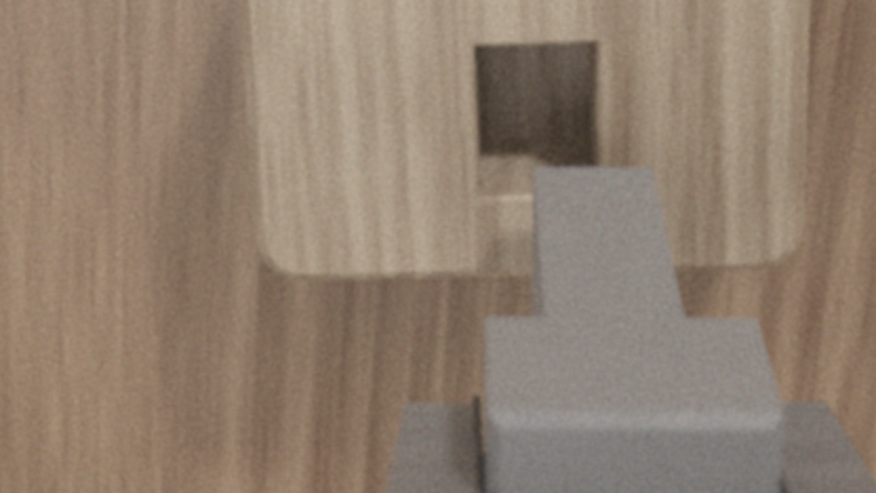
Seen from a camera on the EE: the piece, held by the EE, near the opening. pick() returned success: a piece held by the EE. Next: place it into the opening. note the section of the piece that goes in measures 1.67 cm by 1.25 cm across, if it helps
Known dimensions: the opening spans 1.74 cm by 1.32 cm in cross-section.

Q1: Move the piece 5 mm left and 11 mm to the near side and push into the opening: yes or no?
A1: Yes. It's already straight, so go ahead.

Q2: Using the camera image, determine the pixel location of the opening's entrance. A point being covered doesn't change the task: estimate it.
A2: (536, 121)

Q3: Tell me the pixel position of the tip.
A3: (591, 240)

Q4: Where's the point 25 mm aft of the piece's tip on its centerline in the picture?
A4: (604, 343)

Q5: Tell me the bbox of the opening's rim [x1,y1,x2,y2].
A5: [473, 43, 598, 197]

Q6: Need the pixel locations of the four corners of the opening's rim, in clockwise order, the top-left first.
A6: (473, 46), (596, 43), (598, 194), (478, 197)

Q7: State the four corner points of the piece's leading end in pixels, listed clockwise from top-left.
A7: (533, 167), (652, 167), (647, 311), (531, 311)

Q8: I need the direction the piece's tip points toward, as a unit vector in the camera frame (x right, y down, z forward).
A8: [0.04, -0.38, 0.93]

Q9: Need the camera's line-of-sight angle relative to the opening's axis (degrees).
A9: 19

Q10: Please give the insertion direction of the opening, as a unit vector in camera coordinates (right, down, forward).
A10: [0.05, -0.36, 0.93]

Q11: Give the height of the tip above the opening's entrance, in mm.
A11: 7

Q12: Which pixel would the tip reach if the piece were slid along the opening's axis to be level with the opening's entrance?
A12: (588, 215)

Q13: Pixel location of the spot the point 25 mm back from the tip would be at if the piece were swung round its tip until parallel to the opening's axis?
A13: (602, 338)
